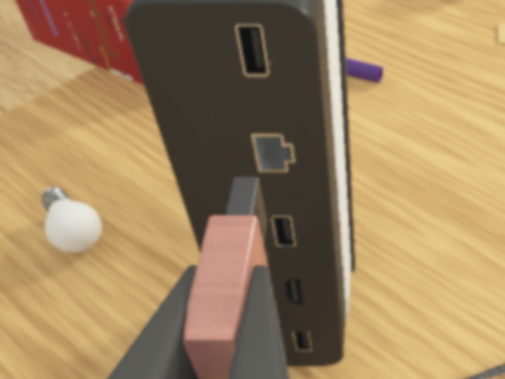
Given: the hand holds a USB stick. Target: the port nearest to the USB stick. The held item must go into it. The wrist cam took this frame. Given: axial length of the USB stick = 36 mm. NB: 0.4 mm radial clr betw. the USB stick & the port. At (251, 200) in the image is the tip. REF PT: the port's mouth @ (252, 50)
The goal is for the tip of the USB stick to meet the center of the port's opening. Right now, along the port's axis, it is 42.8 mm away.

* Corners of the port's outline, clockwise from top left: (236, 25), (260, 25), (267, 74), (245, 74)
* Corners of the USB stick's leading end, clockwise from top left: (234, 176), (258, 176), (267, 221), (244, 221)
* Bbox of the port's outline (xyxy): [236, 25, 267, 74]
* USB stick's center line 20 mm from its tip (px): (234, 283)
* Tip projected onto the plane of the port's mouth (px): (276, 70)
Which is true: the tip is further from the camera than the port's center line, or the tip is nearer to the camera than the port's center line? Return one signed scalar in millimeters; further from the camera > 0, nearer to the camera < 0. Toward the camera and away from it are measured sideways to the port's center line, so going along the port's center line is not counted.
3.4
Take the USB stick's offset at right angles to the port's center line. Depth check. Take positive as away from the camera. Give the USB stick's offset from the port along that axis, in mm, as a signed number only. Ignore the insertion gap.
+3.4
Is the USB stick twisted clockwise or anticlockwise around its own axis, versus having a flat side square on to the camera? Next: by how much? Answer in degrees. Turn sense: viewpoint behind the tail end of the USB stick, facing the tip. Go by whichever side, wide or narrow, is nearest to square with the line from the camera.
16° anticlockwise
